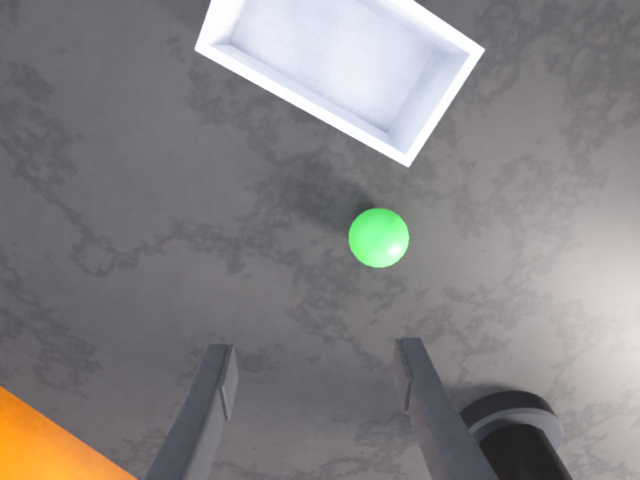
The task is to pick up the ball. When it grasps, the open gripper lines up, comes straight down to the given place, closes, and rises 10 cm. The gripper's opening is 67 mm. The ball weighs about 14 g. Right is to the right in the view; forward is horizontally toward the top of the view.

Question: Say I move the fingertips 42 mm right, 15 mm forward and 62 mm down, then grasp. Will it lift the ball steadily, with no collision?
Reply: No.

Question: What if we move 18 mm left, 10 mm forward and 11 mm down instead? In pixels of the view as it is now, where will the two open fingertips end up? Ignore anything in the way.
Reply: (197, 325) and (350, 320)

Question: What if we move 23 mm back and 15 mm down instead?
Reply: (246, 373) and (382, 368)

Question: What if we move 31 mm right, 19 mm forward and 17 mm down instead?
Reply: (309, 299) and (458, 294)

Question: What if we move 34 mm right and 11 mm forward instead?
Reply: (316, 339) and (476, 334)

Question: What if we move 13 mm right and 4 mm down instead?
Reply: (267, 353) and (420, 348)

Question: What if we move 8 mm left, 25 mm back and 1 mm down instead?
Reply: (225, 399) and (371, 394)

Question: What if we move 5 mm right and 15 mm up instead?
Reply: (243, 389) and (414, 383)
